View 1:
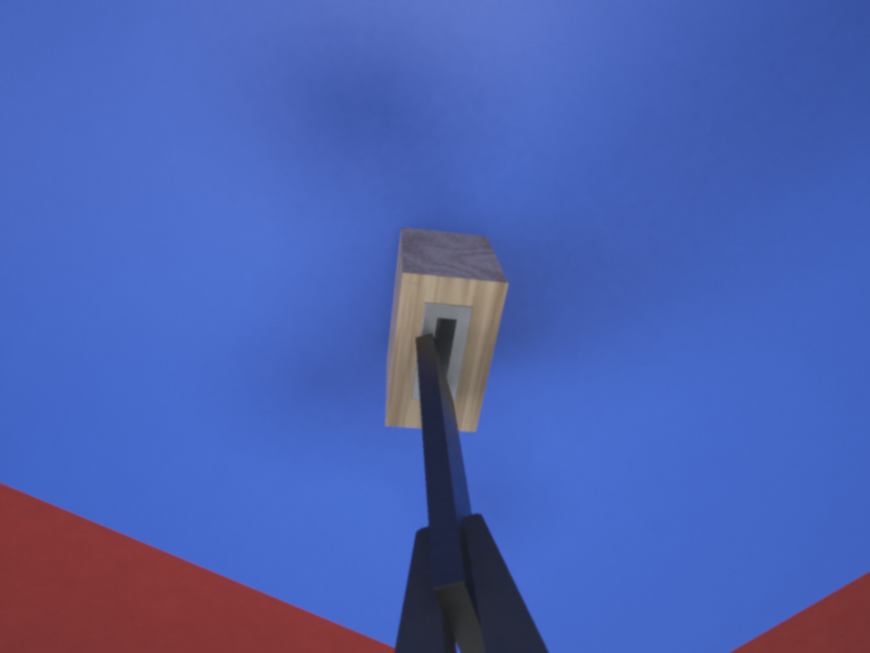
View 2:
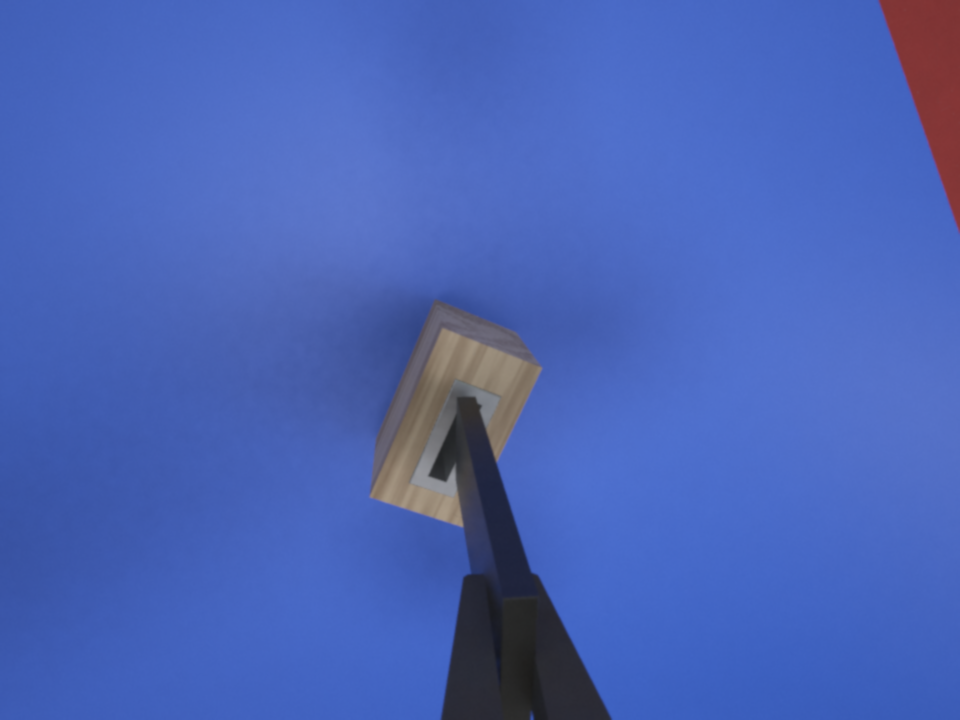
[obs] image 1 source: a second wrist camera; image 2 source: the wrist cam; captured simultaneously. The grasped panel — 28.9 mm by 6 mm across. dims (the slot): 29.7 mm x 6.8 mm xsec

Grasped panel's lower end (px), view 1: (435, 369)
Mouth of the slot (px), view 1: (441, 356)
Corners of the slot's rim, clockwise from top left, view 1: (437, 317), (457, 319), (444, 391), (426, 390)
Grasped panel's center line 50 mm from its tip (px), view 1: (447, 473)
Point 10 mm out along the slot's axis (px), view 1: (443, 371)
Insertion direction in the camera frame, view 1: [-0.06, -0.49, 0.87]
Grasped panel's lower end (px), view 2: (465, 438)
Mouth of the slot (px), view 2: (454, 441)
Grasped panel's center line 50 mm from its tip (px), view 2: (485, 526)
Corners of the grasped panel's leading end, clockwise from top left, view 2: (456, 396), (475, 396), (473, 478), (455, 479)
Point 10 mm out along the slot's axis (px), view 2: (457, 454)
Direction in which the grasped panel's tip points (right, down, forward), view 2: [-0.11, -0.31, 0.95]
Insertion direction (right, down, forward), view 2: [-0.11, -0.30, 0.95]
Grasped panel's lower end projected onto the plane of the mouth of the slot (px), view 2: (464, 433)
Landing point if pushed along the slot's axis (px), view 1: (434, 364)
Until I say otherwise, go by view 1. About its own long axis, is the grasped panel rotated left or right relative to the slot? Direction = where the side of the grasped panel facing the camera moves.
Left
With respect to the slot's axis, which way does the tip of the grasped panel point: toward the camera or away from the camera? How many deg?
0°
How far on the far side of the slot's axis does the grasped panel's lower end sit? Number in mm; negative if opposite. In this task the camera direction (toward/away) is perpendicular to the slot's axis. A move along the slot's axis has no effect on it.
+2.9
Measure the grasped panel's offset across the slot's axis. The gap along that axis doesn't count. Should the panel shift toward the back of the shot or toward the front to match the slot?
Toward the front
